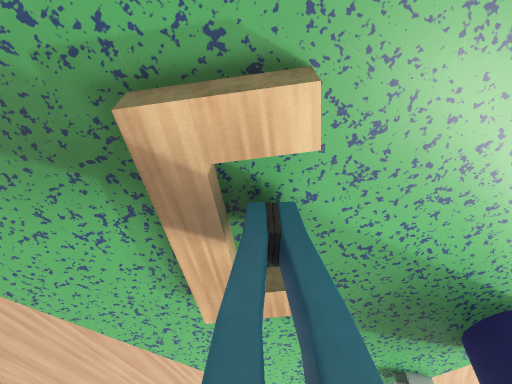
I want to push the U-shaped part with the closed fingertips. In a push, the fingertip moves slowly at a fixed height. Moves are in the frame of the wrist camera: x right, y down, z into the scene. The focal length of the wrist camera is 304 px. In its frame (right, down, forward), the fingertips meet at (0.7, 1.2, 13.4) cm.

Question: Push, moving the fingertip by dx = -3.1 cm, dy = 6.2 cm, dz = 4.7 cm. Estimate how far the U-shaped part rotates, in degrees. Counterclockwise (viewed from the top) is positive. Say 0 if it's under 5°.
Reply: -19

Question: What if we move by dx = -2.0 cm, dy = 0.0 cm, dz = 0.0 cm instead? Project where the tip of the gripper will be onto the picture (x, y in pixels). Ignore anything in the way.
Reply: (226, 220)

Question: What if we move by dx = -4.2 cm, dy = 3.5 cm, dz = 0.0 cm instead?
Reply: (176, 300)

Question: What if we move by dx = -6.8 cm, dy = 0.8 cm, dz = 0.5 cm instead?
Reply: (122, 235)
